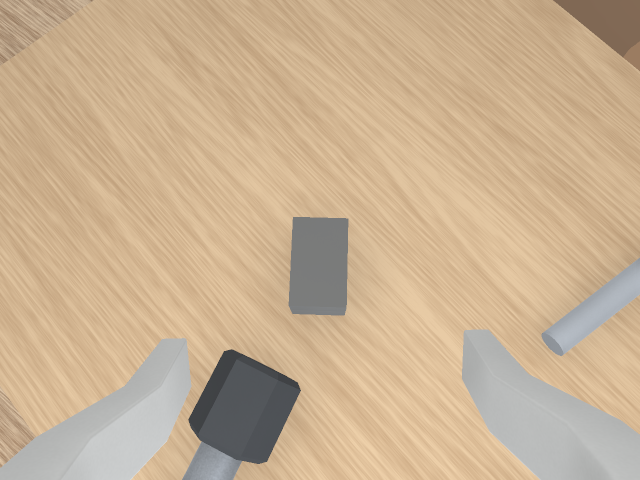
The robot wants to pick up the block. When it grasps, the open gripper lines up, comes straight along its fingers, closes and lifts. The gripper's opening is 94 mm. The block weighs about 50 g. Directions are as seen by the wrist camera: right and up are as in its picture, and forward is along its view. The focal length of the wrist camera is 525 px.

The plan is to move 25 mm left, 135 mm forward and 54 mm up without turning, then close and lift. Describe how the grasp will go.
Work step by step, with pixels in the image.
Open fingertips: (202, 220) and (359, 215)
Their height above the table: 18 mm
Way in: clear.
The fingers overlap it by 25 mm from their tips.
Width at the pads: 34 mm
Once gripped, the pads press on it about 10° from head-on.
Weight: about 50 g
Center of mass: (319, 267)
The pads can hold that.
Answer: It's held firmly, and lifts cleanly.

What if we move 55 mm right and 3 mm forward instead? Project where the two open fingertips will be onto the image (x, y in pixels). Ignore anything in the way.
(347, 361) and (617, 353)

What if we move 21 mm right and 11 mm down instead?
(249, 395) and (523, 387)

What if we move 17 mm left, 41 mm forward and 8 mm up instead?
(173, 322) and (396, 316)

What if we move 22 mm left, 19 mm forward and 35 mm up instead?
(142, 259) and (390, 251)
